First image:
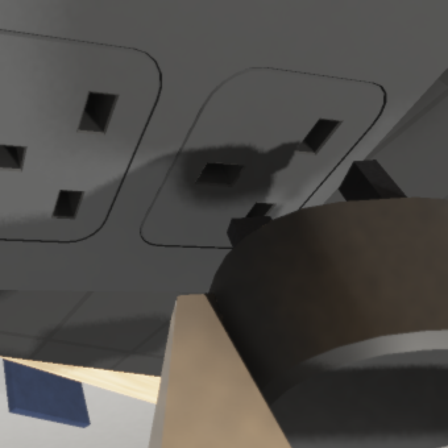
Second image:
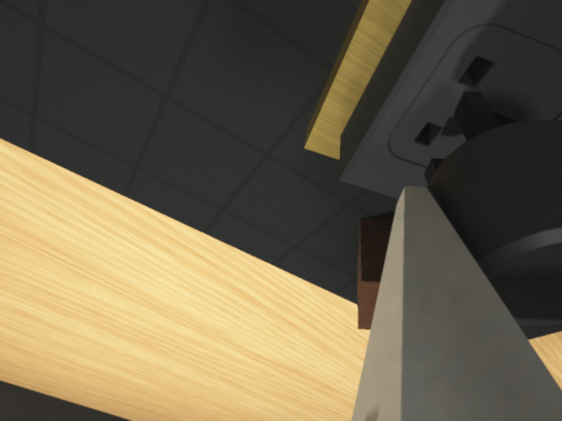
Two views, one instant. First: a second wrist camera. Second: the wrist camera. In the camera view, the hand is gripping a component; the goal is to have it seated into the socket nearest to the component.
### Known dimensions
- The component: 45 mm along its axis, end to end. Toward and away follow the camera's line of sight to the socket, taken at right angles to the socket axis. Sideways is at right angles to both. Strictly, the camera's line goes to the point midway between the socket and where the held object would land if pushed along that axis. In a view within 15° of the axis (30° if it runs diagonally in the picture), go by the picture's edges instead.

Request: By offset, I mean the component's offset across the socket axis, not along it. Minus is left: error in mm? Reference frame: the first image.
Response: 1 mm
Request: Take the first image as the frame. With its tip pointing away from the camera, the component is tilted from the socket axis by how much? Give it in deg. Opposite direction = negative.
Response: 8
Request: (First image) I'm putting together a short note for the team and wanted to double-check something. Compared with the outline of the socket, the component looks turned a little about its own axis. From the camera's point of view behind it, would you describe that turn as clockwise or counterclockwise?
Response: Counterclockwise
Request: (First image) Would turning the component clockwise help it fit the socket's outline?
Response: Yes.
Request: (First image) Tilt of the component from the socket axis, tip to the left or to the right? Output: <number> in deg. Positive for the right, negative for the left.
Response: 3
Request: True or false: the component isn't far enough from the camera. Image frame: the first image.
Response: False
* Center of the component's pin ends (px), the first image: (283, 220)
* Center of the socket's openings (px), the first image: (249, 177)
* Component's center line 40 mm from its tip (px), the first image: (371, 385)
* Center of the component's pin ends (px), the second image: (483, 136)
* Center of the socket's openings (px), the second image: (478, 116)
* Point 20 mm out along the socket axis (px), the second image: (496, 158)
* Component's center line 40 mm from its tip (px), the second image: (551, 266)
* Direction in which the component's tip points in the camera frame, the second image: [0.01, -0.79, 0.62]
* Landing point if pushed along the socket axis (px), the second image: (472, 110)
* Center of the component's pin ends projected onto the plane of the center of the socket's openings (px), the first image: (257, 181)
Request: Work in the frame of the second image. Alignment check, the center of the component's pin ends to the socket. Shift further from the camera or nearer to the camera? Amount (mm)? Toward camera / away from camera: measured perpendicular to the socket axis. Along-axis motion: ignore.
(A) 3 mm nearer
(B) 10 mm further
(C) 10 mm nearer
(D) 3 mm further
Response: D
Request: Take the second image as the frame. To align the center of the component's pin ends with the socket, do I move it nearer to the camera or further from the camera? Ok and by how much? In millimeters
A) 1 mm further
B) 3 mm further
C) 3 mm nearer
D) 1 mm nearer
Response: B
